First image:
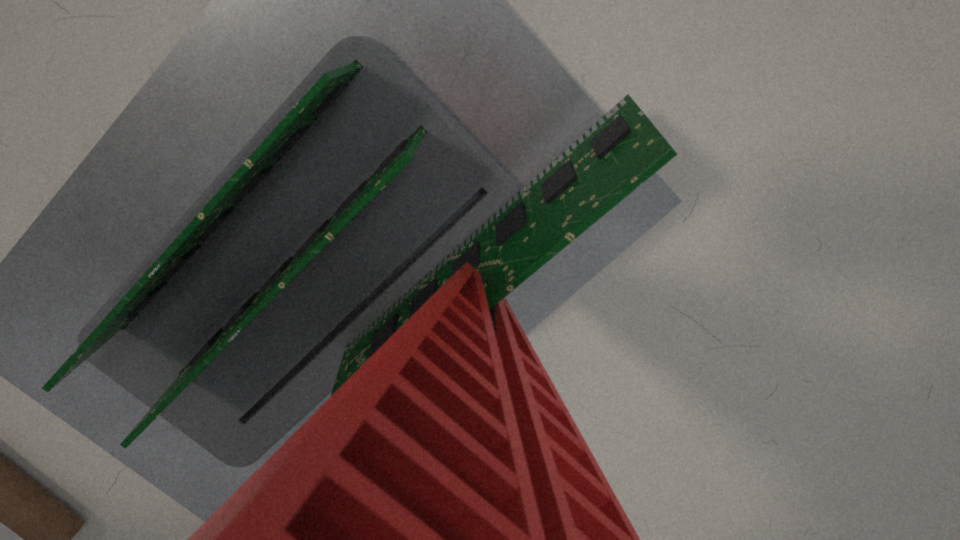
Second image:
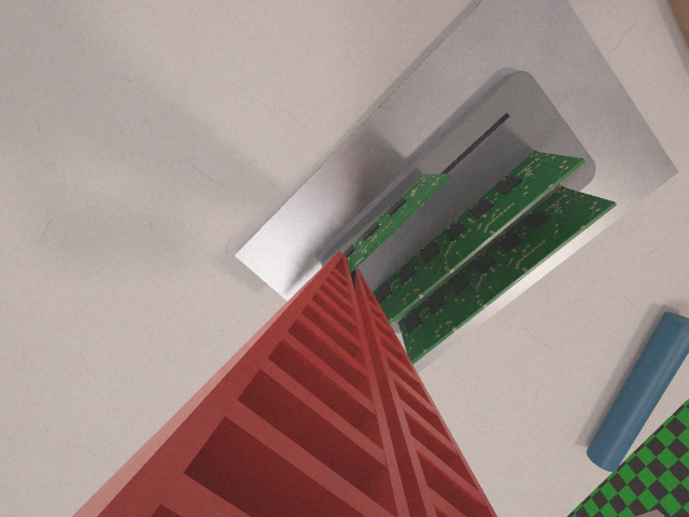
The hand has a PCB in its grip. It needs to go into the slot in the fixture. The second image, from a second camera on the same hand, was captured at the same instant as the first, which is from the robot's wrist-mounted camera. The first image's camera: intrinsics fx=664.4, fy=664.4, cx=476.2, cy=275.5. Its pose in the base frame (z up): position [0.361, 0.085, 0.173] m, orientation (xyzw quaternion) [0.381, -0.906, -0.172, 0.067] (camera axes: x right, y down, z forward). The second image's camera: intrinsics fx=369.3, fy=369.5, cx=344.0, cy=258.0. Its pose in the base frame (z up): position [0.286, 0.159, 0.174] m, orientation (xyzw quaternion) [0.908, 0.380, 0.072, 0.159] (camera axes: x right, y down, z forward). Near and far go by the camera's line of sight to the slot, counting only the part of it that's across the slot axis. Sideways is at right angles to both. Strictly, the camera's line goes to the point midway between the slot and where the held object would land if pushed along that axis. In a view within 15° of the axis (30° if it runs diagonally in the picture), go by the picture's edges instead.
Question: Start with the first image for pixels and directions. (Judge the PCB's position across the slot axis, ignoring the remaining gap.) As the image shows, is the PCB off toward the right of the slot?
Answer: Yes
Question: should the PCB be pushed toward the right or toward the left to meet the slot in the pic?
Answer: toward the left
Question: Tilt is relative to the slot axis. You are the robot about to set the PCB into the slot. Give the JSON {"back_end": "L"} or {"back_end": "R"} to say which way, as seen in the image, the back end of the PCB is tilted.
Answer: {"back_end": "R"}
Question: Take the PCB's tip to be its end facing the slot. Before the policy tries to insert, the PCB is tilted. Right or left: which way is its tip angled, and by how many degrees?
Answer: Left, 2 degrees
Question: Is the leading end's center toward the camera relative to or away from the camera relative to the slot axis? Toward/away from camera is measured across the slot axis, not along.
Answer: toward
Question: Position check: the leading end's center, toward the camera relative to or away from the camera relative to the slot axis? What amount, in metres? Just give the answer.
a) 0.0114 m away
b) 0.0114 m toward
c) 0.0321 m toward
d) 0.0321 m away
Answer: c
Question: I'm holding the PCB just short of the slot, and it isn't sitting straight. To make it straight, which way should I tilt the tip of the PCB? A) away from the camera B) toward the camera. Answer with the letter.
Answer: A
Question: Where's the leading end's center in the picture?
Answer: (475, 234)
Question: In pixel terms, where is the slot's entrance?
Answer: (354, 314)
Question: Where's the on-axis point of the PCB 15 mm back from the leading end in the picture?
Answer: (474, 262)
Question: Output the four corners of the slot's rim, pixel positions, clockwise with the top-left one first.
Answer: (242, 416), (476, 193), (481, 198), (248, 420)
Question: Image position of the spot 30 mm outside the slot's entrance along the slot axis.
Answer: (330, 370)
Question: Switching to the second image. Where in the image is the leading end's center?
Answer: (345, 252)
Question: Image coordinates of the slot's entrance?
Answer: (418, 197)
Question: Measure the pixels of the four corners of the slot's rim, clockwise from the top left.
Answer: (341, 264), (502, 116), (505, 120), (344, 267)
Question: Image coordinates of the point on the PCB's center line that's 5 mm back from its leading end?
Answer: (345, 254)
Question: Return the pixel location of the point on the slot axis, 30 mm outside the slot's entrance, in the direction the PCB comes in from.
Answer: (434, 212)
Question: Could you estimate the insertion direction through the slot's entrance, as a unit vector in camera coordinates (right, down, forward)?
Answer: [-0.01, -0.34, 0.94]
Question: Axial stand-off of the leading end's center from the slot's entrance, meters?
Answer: 0.0044 m
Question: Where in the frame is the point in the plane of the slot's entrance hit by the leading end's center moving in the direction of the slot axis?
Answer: (345, 249)
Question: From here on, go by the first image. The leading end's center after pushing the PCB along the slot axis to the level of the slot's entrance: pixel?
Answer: (475, 229)
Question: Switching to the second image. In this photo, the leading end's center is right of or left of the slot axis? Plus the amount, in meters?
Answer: left, 0.0391 m
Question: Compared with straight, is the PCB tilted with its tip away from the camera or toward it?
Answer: It's tilted with its tip away from the camera.
